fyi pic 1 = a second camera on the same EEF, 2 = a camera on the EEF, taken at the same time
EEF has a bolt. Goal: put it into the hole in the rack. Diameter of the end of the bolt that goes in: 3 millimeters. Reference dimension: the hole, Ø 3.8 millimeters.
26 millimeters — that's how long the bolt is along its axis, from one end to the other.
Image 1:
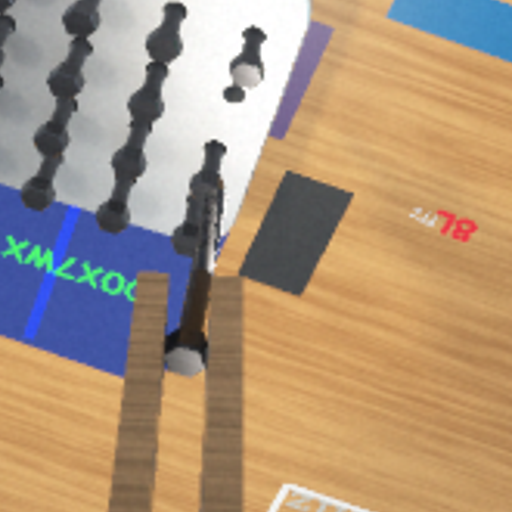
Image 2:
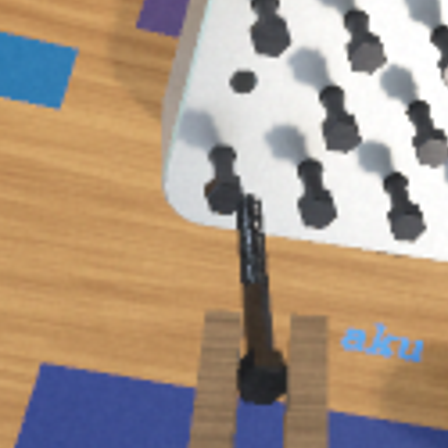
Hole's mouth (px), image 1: (234, 94)
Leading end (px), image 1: (216, 195)
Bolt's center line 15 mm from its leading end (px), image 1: (199, 282)
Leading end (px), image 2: (248, 203)
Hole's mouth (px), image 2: (243, 81)
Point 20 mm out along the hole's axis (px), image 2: (253, 172)
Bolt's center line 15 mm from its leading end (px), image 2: (256, 300)
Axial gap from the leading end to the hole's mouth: 23.3 mm
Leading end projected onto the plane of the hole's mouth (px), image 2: (237, 94)
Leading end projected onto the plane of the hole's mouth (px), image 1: (239, 84)
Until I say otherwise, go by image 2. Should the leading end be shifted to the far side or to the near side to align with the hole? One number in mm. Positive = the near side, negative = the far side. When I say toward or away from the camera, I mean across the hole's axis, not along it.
1.8
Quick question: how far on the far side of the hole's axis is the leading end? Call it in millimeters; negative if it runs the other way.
1.8
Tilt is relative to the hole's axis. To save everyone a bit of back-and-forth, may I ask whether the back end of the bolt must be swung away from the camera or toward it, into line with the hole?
Toward
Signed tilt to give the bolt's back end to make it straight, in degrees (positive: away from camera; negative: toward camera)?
-2°
